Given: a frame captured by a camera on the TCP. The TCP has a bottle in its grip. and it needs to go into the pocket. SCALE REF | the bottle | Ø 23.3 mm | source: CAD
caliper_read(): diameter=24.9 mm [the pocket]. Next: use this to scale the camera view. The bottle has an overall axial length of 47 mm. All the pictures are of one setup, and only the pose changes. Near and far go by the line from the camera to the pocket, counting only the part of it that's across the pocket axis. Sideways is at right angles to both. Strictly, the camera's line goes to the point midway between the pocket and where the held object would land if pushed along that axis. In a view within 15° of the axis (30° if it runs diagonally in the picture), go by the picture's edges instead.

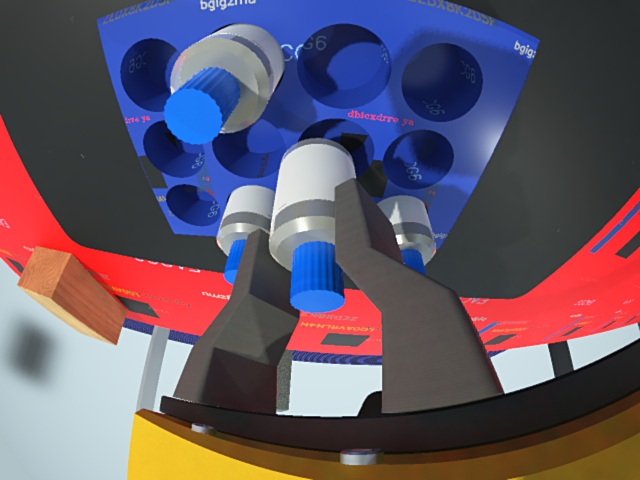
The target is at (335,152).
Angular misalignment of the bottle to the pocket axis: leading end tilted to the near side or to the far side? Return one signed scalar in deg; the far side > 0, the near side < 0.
0
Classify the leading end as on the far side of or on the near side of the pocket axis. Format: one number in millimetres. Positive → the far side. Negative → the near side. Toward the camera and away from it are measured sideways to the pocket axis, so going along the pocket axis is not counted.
4.4

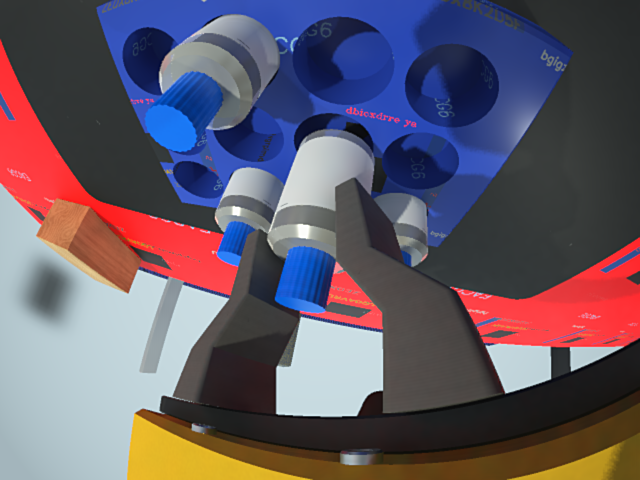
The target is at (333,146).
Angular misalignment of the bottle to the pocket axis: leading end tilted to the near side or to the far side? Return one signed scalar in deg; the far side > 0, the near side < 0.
-2
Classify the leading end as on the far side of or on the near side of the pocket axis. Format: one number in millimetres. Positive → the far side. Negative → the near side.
1.7

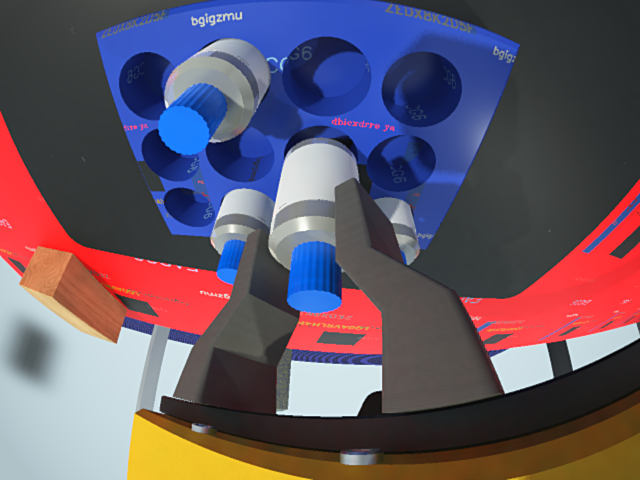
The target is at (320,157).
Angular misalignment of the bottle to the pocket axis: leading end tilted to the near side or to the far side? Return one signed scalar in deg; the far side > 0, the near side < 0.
0
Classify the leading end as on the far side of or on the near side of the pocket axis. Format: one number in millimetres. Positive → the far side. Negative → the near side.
0.0

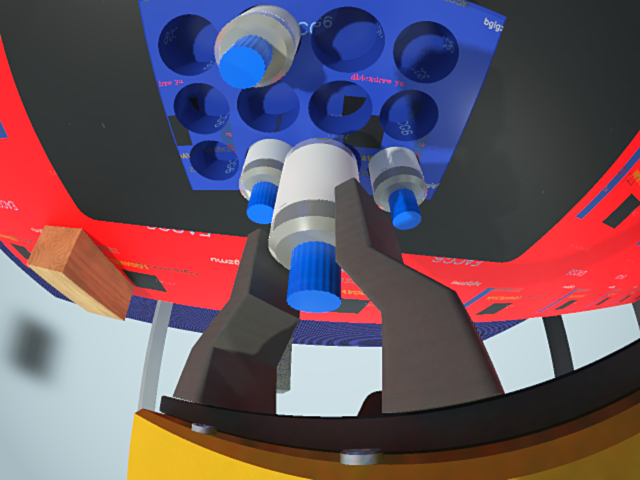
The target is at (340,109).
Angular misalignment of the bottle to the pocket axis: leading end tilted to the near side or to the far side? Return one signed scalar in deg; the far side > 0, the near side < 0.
3
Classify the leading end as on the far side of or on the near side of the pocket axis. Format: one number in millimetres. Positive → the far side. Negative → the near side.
5.4

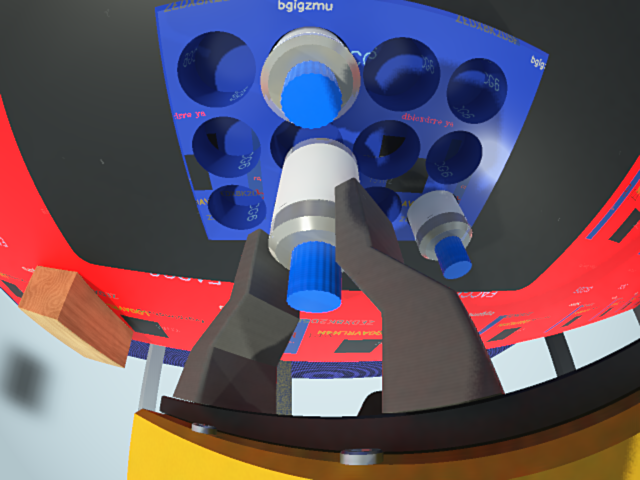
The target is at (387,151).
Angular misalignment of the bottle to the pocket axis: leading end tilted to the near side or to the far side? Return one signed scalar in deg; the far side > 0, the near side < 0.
-2

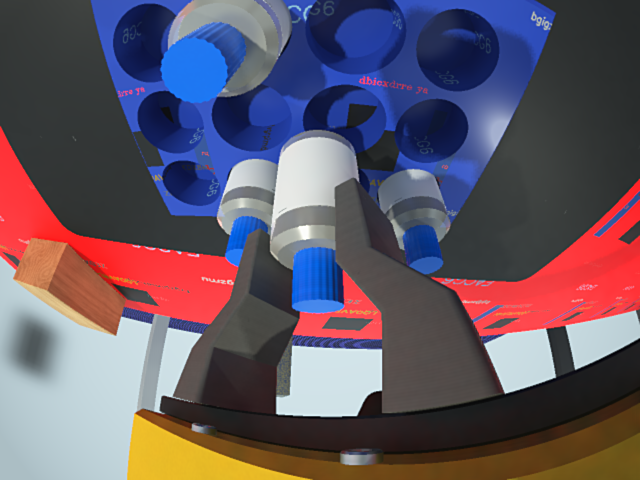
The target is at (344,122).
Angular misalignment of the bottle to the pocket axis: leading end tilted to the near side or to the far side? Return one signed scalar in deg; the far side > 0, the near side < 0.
-5
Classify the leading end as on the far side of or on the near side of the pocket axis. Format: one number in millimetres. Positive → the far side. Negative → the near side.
10.2

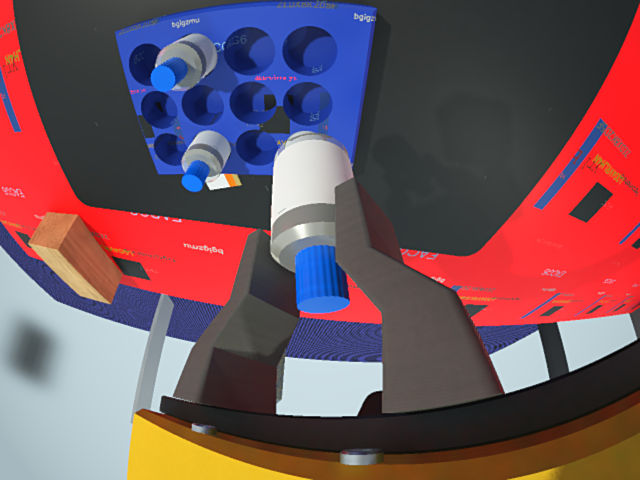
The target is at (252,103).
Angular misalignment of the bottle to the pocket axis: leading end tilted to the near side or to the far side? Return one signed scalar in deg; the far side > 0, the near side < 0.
-3
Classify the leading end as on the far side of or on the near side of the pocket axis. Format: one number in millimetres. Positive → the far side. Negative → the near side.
-17.1

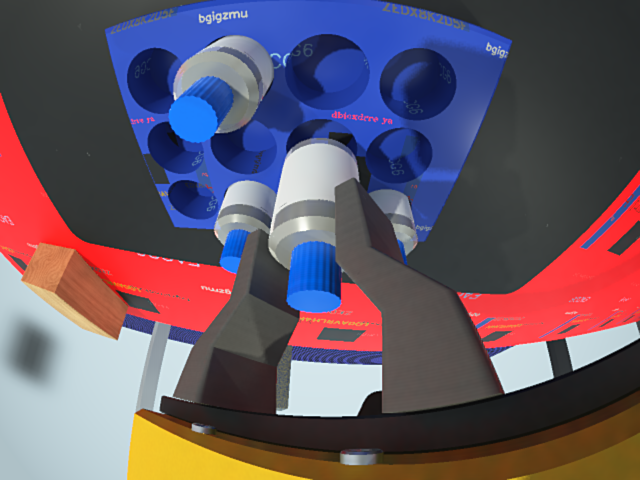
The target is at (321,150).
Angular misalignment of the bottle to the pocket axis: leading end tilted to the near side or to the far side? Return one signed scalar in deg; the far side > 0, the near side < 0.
0
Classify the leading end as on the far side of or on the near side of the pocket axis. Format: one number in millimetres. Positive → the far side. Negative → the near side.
0.0
